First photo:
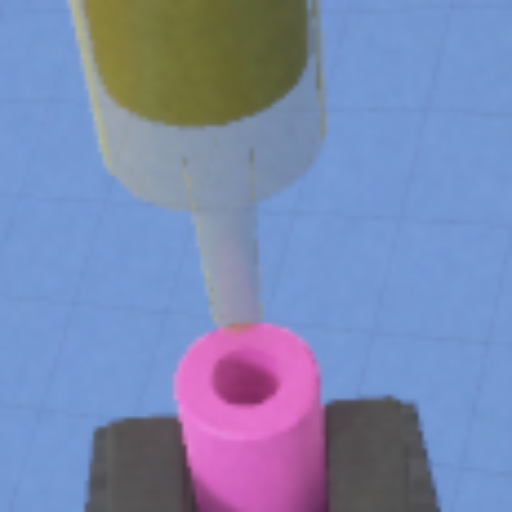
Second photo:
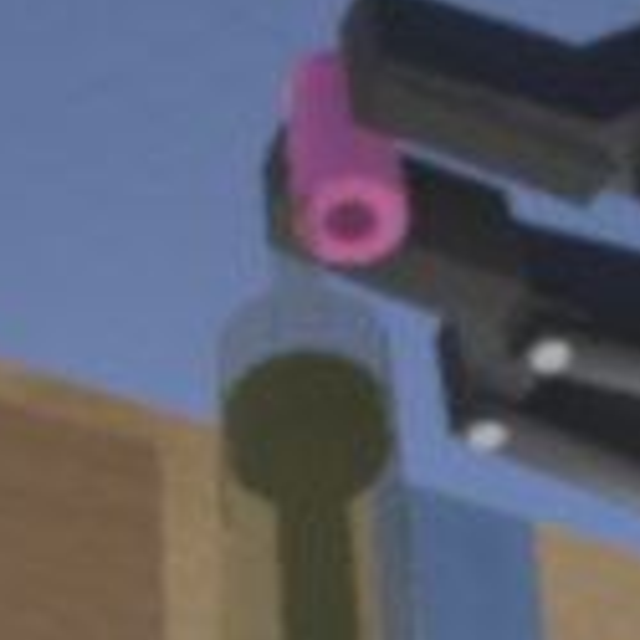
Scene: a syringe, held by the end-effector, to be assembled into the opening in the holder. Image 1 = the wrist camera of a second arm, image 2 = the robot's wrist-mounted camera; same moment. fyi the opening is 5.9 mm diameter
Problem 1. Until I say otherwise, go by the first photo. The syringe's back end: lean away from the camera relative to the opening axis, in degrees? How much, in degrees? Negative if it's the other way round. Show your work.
If it were straight, the syringe would be seen about 39° from end-on
It's seen about 39° from end-on
Its back end leans 39 - 39 = 0°
Final answer: 0
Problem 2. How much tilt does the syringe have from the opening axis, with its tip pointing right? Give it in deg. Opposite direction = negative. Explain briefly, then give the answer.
Tip at (237, 314)
30 mm back along its center line: (202, 44)
If it were straight, that would be at (201, 45)
The difference has a component of 0.8 px right
At about 14.32 px/mm, that's 0.8 / 14.32 = 0.1 mm
Its back end leans asin(0.1 / 30) = 0° that way
Final answer: 0
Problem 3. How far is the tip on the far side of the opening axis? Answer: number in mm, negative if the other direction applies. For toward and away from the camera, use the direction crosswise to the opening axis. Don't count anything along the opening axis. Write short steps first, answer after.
The first photo: tip at (237, 314), opening at (246, 377)
The second photo: tip at (293, 206), opening at (350, 222)
Let g be the gap along the axis, d the offset away from the first photo's camera, and s the offset to the right in the first photo
s ≈ -0.1 mm
In the first photo it looks 5.3 mm out along the axis: 0.6 g + 0.8 d = 5.3
In the second photo it looks -2.2 mm out along the axis: 0.64 g - 0.36 d - 0.68 s = -2.2
Solving: g = 0.1 mm, d = 6.5 mm
Final answer: +6.5
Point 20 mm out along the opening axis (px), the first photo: (224, 211)
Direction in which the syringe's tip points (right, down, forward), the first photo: [0.05, 0.65, 0.76]
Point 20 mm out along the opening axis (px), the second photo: (363, 353)
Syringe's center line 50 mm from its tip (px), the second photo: (317, 577)
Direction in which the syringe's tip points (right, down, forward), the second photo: [-0.06, -0.76, 0.65]
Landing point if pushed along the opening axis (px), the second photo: (293, 205)
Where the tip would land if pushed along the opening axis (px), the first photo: (237, 315)
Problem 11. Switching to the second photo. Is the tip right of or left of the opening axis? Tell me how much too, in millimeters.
Left, 5.9 mm
